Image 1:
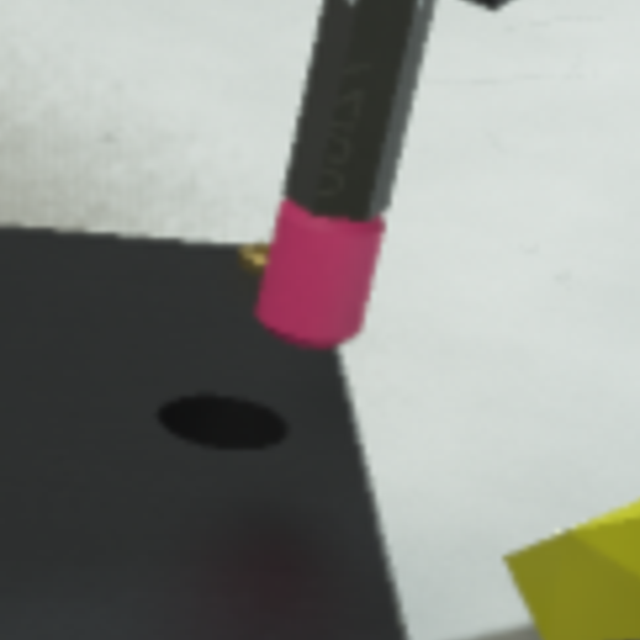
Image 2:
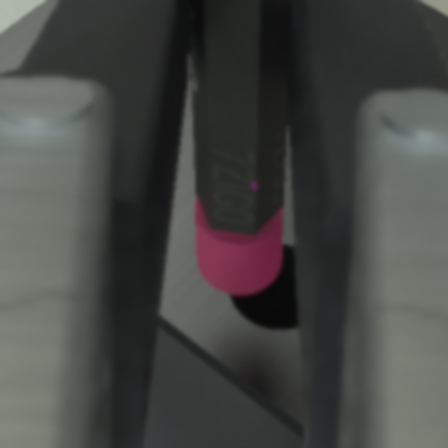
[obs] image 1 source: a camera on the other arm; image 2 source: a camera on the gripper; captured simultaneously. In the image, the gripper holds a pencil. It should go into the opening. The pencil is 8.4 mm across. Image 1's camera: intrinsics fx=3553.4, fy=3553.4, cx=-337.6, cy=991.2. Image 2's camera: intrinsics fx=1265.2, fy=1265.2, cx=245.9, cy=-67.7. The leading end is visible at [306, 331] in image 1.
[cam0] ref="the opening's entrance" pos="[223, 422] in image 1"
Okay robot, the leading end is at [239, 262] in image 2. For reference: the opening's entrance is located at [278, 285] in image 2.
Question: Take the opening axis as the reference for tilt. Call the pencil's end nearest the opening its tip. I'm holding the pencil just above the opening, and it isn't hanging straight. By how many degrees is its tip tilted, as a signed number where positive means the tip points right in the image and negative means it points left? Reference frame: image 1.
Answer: -3°
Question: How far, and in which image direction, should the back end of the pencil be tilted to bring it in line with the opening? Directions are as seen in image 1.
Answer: 3° to the left
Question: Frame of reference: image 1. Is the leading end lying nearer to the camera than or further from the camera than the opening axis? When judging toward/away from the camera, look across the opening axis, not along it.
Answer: Nearer
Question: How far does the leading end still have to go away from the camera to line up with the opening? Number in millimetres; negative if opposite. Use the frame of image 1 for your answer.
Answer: 0.6
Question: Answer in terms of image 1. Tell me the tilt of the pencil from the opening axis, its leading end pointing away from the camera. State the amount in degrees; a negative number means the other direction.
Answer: -1
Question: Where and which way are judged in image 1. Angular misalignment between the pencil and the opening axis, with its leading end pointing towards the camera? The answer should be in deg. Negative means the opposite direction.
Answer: 1
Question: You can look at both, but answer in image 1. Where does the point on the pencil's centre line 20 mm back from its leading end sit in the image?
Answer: [360, 85]
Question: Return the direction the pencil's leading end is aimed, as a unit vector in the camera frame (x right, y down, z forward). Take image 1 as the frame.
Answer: [-0.11, 0.83, 0.54]
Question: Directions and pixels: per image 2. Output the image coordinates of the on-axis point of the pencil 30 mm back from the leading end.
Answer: [239, 64]
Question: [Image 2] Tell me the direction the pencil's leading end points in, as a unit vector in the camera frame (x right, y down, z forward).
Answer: [-0.01, 0.73, 0.69]
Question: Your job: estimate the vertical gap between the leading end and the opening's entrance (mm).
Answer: 8.8 mm
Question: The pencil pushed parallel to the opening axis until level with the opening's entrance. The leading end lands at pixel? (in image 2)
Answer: [237, 311]
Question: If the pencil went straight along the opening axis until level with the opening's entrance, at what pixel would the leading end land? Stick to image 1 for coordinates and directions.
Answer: [289, 434]
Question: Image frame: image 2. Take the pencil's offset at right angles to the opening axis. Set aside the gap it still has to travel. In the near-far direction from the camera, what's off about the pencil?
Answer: It's too near the camera.
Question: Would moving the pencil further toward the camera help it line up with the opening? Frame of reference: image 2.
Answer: No
